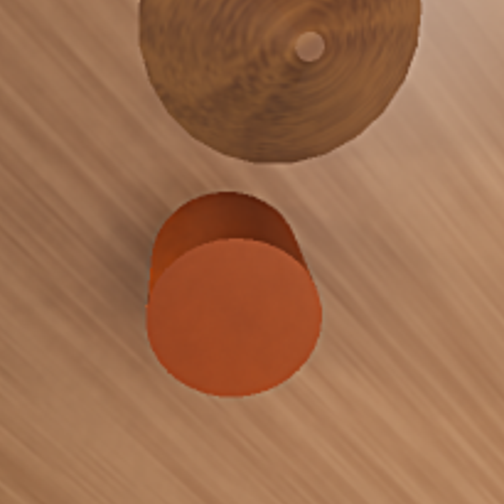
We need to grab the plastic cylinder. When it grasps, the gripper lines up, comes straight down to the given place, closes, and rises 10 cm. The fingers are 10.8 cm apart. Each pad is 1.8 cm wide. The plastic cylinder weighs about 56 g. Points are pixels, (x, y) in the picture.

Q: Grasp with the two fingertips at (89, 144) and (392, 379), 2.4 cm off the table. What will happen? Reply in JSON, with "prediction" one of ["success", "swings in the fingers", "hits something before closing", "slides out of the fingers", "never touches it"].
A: {"prediction": "success"}
